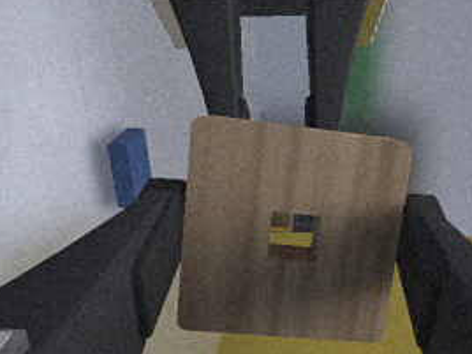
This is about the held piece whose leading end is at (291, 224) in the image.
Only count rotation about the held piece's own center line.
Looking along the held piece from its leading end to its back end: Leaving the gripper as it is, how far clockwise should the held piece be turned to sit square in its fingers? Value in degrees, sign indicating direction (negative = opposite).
3
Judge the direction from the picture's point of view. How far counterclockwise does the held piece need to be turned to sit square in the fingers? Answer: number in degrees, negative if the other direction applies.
3
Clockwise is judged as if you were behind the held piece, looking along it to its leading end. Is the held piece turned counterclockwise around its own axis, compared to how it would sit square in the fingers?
no
